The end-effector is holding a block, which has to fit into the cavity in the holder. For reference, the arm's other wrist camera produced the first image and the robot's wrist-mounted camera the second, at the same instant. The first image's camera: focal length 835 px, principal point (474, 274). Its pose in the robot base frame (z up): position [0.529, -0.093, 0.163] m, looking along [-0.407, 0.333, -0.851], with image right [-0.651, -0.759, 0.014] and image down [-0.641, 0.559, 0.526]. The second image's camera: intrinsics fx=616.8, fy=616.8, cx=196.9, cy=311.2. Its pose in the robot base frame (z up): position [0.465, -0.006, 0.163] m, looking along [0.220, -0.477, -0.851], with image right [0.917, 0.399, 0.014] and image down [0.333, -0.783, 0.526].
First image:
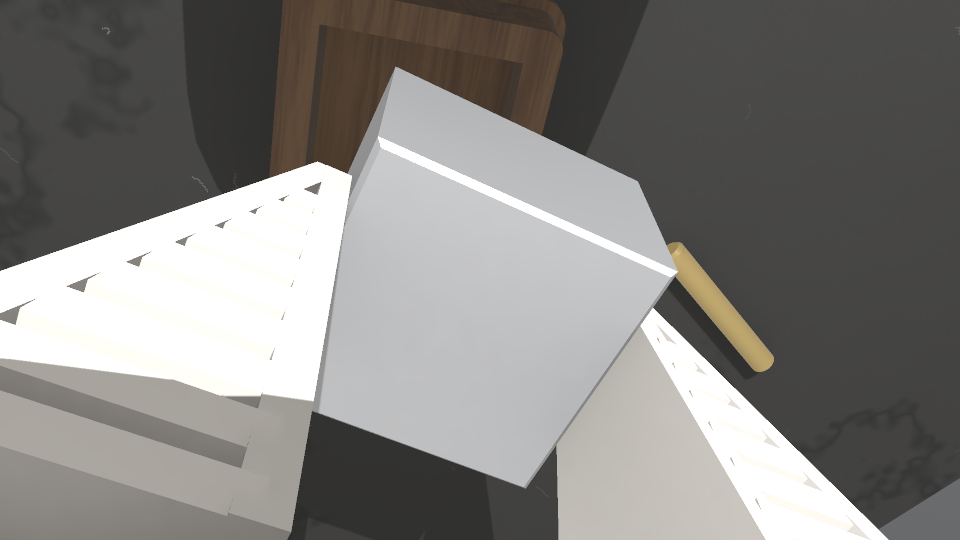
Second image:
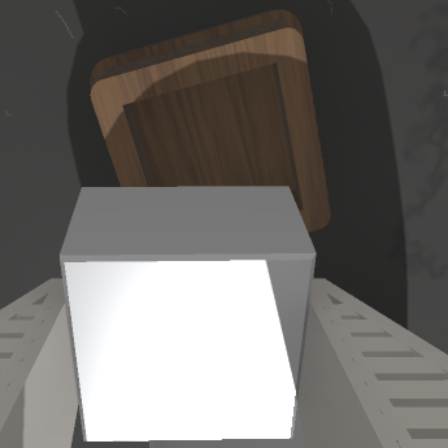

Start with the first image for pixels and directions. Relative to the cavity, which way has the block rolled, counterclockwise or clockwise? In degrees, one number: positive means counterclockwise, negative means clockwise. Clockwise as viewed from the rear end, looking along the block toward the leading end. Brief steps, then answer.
Across its leading end, its midline runs from (348, 184) to (567, 279)
Matched to the cavity, that would run from (340, 212) to (579, 253)
So it's rolled about 15° clockwise
So: -15

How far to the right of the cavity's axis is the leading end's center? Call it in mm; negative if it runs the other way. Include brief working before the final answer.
Leading end at (461, 233), cavity at (406, 138)
Gap along the axis ≈ 43.4 mm
Pushed straight in, it lands at (461, 118)
Its miss has a component of 53.1 px right
Scale that way ≈ 5.41 px/mm
Offset = 53.1 / 5.41 = 9.8 mm
So: 9.8

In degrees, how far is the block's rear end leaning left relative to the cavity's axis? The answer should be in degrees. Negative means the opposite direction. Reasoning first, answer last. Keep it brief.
Leading end at (461, 233)
20 mm back along its center line: (461, 309)
If it were straight, that would be at (461, 314)
The difference has a component of 1.2 px left
At about 8.39 px/mm, that's 1.2 / 8.39 = 0.1 mm
Its rear end leans asin(0.1 / 20) = 0° that way
So: 0

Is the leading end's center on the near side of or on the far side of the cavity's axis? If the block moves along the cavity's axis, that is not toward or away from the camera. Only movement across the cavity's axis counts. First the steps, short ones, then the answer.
The first image: leading end at (461, 233), cavity at (406, 138)
The second image: leading end at (186, 274), cavity at (217, 159)
Let g be the gap along the axis, d the offset away from the first image's camera, and s the offset to the right in the first image
s ≈ 9.8 mm
In the first image it looks 11.7 mm out along the axis: 0.39 g + 0.92 d - 0.07 s = 11.7
In the second image it looks 19.9 mm out along the axis: 0.31 g - 0.93 d + 0.2 s = 19.9
Solving: g = 43.3 mm, d = -4.9 mm
So: near side

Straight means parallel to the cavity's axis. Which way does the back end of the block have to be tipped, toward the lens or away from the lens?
Away from the lens

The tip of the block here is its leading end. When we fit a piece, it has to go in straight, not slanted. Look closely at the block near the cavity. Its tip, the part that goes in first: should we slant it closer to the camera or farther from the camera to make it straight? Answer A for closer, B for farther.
A

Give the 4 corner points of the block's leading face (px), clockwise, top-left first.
(398, 72), (629, 181), (513, 365), (303, 281)

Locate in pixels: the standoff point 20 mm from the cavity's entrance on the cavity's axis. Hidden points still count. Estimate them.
(400, 185)

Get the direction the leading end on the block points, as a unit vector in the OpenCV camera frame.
[-0.01, -0.50, 0.87]

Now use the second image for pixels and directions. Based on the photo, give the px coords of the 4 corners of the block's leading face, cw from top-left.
(86, 189), (283, 188), (269, 346), (102, 348)

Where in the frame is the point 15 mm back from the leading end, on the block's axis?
(187, 319)

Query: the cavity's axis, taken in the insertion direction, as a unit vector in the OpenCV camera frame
[-0.01, -0.53, 0.85]

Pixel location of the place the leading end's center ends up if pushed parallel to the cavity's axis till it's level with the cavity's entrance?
(186, 191)
